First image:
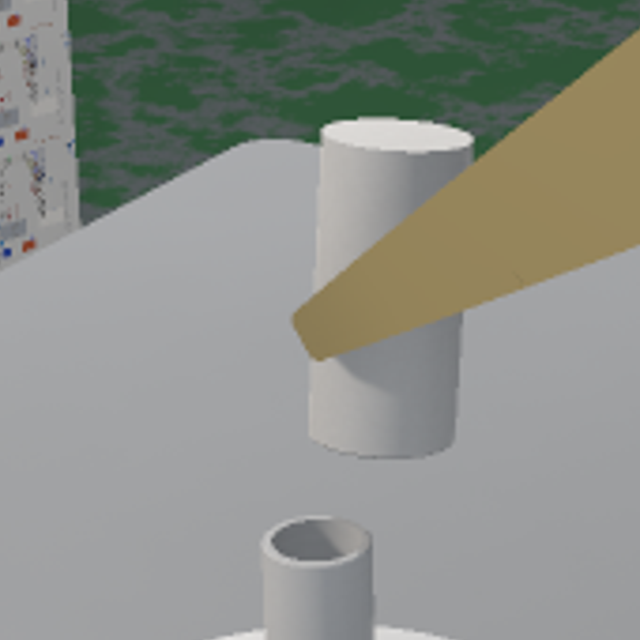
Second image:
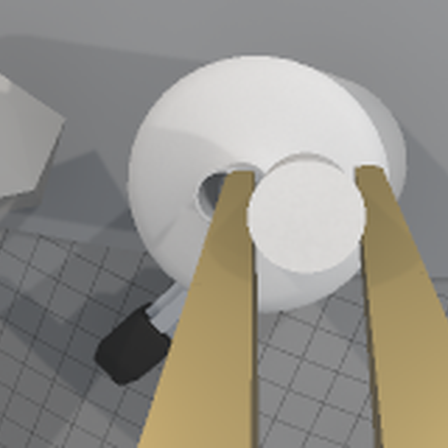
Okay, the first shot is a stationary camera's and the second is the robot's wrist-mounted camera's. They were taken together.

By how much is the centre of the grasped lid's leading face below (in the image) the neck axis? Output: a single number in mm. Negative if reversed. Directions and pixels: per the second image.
-1
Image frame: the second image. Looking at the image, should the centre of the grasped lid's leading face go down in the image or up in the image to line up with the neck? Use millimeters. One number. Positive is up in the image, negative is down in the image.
-1
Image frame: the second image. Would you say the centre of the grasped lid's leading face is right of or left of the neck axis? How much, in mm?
14 mm right
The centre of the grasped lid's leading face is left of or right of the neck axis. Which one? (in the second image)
right
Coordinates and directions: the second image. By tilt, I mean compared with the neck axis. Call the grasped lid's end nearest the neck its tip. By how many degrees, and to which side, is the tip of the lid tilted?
9° to the left
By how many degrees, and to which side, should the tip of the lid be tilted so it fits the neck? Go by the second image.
9° to the right
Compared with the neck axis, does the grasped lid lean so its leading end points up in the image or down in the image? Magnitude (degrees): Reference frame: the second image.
1° down
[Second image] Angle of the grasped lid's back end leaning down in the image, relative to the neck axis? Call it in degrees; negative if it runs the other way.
-1
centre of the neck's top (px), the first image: (317, 540)
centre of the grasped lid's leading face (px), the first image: (381, 437)
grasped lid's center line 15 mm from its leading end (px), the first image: (389, 288)
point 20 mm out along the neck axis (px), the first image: (312, 346)
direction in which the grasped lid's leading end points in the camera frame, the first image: [-0.07, 0.95, 0.30]
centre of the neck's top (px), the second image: (223, 197)
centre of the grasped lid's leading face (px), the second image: (305, 197)
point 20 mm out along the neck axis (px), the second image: (188, 209)
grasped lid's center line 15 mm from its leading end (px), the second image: (306, 205)
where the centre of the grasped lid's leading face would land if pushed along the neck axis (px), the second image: (309, 194)
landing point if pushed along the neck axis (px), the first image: (382, 477)
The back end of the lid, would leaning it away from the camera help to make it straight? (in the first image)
No
